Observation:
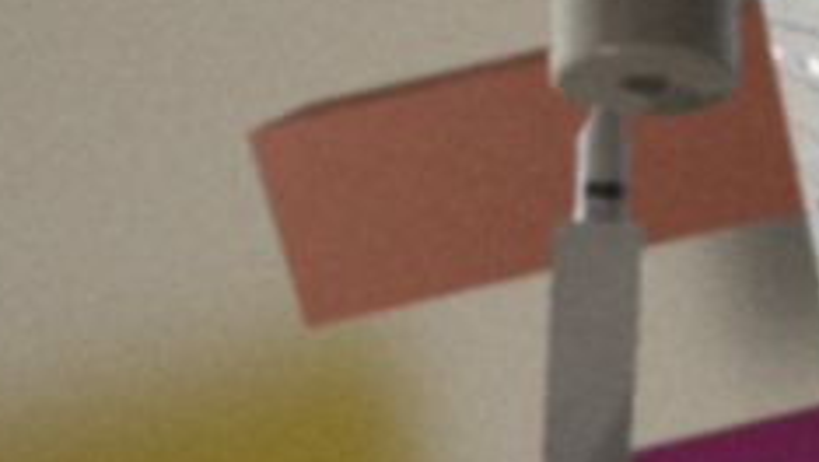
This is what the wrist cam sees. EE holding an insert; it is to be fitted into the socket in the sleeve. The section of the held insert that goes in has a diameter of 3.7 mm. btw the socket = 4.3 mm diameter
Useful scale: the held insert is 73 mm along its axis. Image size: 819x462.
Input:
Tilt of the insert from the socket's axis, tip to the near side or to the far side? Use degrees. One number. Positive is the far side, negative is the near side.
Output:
-17

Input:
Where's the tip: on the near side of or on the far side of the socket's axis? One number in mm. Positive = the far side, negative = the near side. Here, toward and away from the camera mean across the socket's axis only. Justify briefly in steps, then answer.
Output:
Tip at [605, 108], socket at [645, 85]
Gap along the axis ≈ 2.9 mm
Pushed straight in, it lands at [605, 73]
Its miss has a component of 11.9 px to the near side
Scale that way ≈ 4.75 px/mm
Offset = 11.9 / 4.75 = 2.5 mm
Final answer: -2.5

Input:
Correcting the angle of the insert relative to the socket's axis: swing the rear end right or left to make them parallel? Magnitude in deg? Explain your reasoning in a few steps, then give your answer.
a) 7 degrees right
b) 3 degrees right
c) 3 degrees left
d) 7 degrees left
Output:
Tip at [605, 108]
20 mm back along its center line: [593, 364]
If it were straight, that would be at [604, 361]
The difference has a component of 12.4 px left
At about 13.11 px/mm, that's 12.4 / 13.11 = 0.9 mm
Its rear end leans asin(0.9 / 20) = 3° that way, so its tip points right
Final answer: b

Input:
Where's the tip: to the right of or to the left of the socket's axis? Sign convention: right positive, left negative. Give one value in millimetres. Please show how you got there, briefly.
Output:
Tip at [605, 108], socket at [645, 85]
Gap along the axis ≈ 2.9 mm
Pushed straight in, it lands at [605, 73]
Its miss has a component of 39.5 px left
Scale that way ≈ 12.71 px/mm
Offset = 39.5 / 12.71 = 3.1 mm
Final answer: -3.1
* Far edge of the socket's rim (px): [644, 95]
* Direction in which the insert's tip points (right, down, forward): [0.05, -1.00, -0.07]
